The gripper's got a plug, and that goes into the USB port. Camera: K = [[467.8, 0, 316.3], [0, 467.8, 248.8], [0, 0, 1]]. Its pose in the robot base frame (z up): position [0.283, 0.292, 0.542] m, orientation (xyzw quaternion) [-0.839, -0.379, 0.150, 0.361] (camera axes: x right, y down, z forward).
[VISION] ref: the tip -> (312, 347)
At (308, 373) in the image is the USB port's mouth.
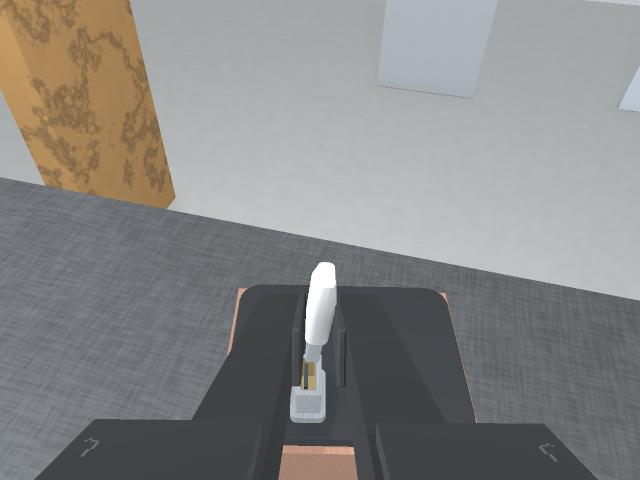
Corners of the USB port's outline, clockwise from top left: (302, 358), (315, 358), (315, 389), (300, 389)
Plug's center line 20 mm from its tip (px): (319, 311)
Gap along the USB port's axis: 0.0136 m
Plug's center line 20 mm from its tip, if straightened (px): (313, 310)
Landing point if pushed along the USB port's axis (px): (311, 368)
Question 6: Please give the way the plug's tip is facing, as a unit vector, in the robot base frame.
[-0.08, -0.06, -1.00]
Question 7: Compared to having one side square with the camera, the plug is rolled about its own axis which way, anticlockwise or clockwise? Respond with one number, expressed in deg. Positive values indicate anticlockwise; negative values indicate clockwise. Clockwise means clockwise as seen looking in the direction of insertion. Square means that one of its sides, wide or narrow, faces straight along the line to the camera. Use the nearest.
8.5
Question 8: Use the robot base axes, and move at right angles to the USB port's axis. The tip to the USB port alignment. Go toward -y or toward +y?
-y
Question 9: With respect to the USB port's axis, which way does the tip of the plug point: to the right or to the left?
Left
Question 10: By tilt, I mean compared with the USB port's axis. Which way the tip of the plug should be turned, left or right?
It should be turned to the right.
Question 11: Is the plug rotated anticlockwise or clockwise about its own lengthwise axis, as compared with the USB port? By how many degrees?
0.0°
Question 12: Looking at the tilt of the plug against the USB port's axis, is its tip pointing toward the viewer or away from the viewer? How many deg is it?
Away, 1.1°
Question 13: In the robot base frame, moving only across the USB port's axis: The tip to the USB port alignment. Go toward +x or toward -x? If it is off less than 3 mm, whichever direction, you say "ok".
ok
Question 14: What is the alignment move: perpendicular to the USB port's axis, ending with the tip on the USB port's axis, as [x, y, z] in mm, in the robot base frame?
[0.8, -2.2, 0.0]
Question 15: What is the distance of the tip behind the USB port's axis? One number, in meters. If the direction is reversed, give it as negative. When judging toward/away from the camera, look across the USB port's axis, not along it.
0.0021
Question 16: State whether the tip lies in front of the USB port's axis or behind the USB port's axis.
Behind
